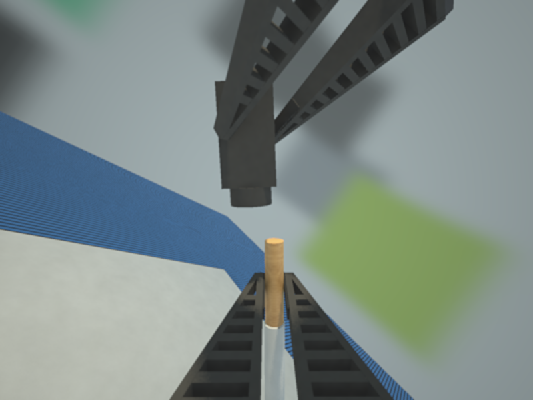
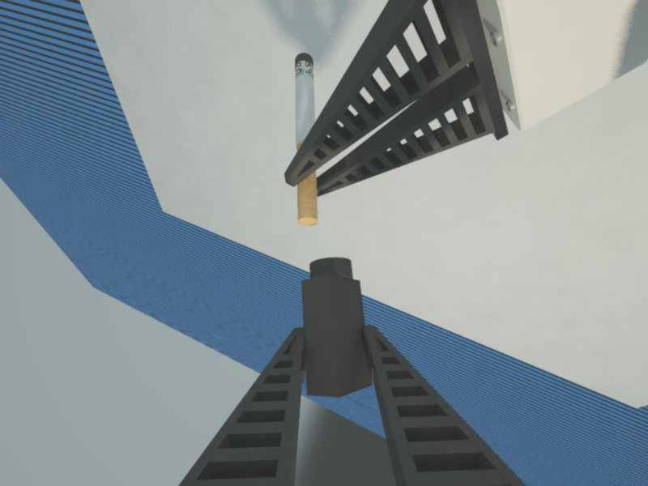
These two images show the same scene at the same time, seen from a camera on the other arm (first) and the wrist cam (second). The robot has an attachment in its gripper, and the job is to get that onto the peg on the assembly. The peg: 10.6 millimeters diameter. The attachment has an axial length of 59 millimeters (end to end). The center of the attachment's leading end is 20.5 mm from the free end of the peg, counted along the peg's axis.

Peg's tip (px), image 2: (307, 221)
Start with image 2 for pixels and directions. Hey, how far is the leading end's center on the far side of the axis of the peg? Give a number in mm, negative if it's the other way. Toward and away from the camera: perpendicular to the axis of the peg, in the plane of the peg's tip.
6.6
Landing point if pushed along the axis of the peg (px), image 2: (328, 226)
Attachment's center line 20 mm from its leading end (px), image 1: (249, 165)
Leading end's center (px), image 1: (251, 204)
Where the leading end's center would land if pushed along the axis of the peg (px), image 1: (251, 243)
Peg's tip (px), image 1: (274, 240)
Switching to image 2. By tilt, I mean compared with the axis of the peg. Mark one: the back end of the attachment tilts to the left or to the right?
right
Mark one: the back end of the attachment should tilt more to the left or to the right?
left
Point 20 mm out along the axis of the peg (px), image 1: (274, 204)
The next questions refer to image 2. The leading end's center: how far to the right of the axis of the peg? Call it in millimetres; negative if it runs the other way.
10.7
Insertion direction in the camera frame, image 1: [0.01, 0.99, 0.10]
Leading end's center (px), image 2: (330, 262)
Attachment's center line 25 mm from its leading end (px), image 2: (334, 312)
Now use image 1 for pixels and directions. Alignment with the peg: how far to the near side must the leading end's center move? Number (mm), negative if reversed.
-3.9
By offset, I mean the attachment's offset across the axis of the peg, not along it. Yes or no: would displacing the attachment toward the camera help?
No
